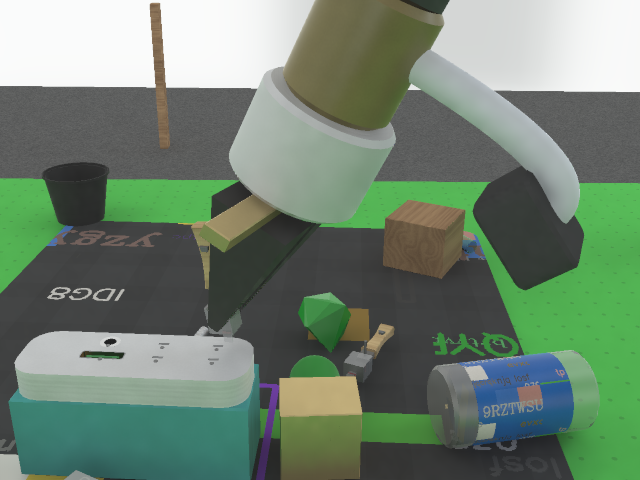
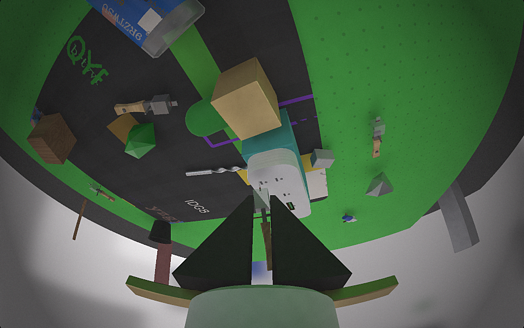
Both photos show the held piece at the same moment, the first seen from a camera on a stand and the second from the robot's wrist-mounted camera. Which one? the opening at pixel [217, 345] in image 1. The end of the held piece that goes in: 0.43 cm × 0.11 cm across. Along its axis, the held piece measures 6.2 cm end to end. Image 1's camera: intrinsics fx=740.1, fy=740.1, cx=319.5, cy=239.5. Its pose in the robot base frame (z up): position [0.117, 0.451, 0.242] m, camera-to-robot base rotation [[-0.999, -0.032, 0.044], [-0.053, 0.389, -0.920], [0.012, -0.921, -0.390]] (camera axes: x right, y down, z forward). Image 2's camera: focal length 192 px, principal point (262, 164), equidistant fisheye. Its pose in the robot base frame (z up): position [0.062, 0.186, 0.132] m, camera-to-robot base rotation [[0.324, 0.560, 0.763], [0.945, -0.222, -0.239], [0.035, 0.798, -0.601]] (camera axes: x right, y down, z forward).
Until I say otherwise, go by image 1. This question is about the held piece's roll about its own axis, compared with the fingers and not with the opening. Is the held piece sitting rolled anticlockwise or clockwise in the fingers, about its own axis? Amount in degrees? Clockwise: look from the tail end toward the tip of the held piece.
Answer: Unclear from this view: somewhere between 18° clockwise and 27° anticlockwise. I'd look again from closer, or from another side.
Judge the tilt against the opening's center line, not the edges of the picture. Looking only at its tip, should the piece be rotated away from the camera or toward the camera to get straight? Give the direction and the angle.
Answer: Toward the camera, 2°
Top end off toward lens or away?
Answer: toward
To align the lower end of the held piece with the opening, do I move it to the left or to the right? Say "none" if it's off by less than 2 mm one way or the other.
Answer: left
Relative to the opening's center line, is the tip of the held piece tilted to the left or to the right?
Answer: right
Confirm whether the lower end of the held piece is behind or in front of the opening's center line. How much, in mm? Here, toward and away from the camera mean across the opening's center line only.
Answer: in front, 1.1 mm
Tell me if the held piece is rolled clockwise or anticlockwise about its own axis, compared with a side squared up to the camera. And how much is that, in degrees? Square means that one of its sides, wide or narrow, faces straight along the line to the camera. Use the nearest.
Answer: Hard to tell from this view: somewhere between 77° clockwise and 26° clockwise. I'd look again from closer, or from another side.
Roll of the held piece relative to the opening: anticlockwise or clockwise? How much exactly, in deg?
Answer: Hard to tell from this view: somewhere between 23° clockwise and 22° anticlockwise. I'd look again from closer, or from another side.
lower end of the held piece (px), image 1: (229, 341)
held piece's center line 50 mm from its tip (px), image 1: (208, 248)
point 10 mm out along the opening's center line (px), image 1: (217, 327)
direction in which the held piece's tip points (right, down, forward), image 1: [0.13, 0.89, 0.43]
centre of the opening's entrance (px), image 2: (261, 183)
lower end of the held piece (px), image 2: (259, 182)
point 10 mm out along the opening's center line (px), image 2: (261, 194)
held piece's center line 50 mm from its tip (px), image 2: (269, 252)
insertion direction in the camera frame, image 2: [-0.04, -0.80, 0.60]
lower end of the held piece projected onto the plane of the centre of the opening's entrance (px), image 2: (259, 179)
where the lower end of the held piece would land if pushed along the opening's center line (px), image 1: (229, 346)
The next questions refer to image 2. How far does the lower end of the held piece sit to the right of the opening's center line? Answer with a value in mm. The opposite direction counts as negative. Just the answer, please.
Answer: -1.7
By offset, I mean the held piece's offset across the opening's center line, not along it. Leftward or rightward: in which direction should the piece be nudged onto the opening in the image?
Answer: Rightward
